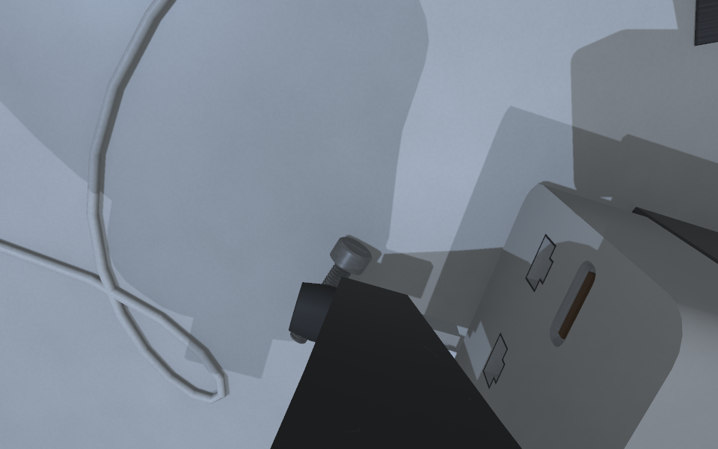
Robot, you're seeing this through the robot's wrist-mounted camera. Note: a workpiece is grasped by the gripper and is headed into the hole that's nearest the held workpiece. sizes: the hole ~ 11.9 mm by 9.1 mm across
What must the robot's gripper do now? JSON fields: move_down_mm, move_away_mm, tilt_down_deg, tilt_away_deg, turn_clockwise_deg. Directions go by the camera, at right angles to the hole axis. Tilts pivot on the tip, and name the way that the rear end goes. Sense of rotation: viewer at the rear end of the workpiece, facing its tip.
{"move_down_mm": 0.0, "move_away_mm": 0.0, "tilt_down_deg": 0, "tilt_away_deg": 0, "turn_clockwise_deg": 0}

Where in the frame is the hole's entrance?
(494, 360)

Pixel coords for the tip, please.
(450, 348)

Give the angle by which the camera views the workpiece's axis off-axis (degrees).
72

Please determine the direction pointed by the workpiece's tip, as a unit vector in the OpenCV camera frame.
[0.95, 0.28, 0.10]

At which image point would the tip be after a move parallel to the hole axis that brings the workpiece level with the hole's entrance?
(494, 360)

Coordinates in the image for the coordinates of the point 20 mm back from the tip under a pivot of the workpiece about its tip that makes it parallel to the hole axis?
(379, 329)

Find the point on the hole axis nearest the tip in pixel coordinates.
(451, 348)
